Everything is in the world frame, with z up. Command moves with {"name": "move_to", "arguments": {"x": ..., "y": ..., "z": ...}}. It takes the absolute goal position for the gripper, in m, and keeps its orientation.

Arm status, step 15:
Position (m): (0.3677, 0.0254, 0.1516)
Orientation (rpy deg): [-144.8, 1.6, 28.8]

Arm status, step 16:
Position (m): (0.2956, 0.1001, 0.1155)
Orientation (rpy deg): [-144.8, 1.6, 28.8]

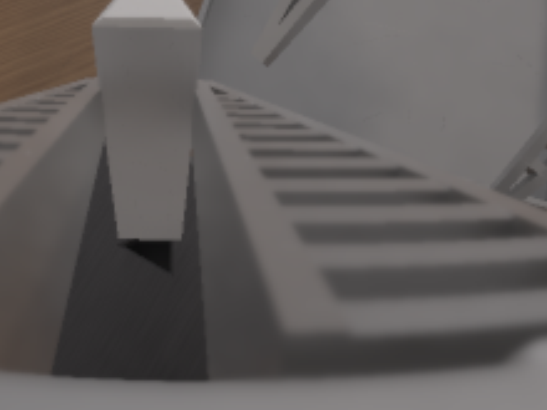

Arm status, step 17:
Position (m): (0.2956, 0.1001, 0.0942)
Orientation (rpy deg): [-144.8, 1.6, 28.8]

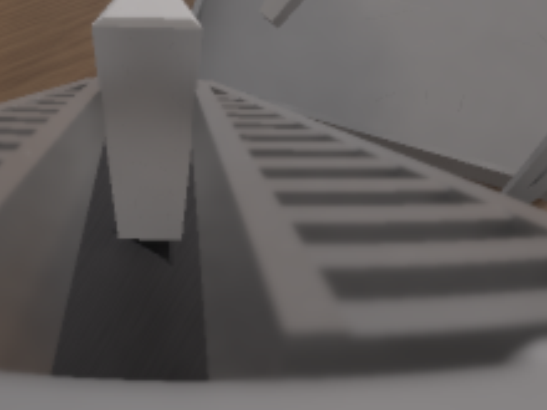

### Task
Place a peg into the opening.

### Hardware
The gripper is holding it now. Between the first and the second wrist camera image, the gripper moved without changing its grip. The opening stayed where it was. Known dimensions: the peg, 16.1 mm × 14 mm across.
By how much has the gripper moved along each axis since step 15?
(-0.0721, 0.0747, -0.0574)
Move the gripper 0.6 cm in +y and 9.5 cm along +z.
{"name": "move_to", "arguments": {"x": 0.2956, "y": 0.1061, "z": 0.1892}}
